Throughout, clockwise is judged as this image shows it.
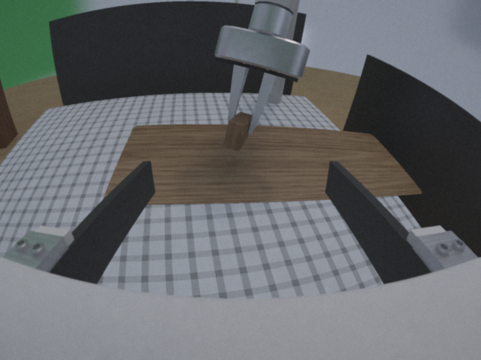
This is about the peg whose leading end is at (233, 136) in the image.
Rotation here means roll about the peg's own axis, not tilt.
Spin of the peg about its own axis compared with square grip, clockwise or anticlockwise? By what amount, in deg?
0°
